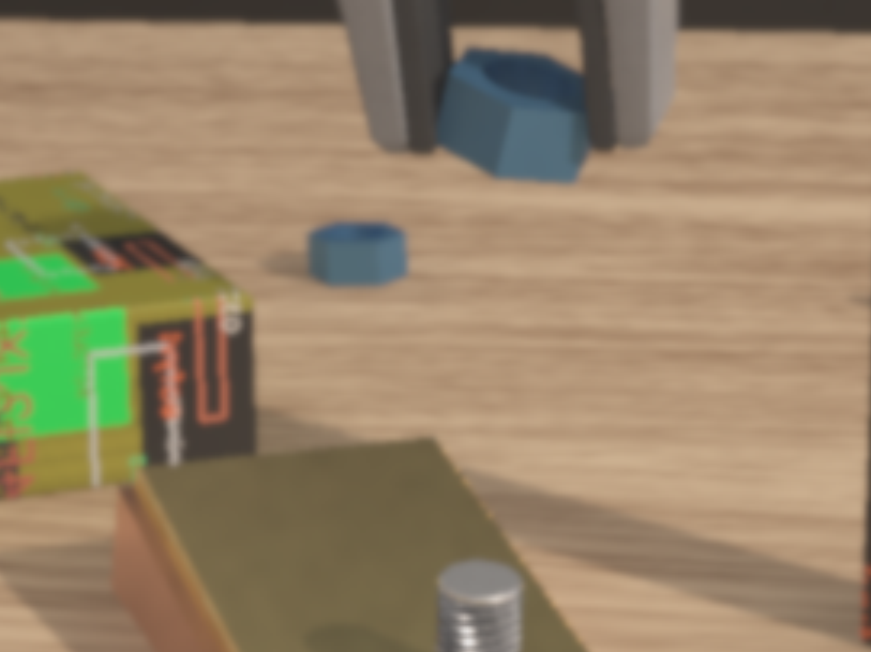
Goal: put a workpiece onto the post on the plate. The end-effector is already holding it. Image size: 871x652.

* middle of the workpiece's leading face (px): [511, 151]
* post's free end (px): [480, 579]
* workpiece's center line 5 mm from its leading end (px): [524, 98]
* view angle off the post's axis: 62°
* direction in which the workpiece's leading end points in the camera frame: [-0.21, 0.84, 0.50]
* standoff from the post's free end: 41.2 mm
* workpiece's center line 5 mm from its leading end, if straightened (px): [514, 97]
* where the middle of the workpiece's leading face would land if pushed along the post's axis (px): [490, 566]
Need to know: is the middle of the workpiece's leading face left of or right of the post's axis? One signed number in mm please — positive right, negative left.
0.8
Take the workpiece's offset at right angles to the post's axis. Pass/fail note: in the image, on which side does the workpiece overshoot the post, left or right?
Right
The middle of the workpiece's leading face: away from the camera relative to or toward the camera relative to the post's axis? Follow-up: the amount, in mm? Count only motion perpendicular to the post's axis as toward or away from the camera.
2.7 mm away
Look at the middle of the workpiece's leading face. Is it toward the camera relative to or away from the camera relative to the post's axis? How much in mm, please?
2.7 mm away
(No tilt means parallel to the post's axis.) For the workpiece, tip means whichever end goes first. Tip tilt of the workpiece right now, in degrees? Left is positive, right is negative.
+10°
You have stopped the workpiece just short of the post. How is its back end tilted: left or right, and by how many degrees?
Right, 10°
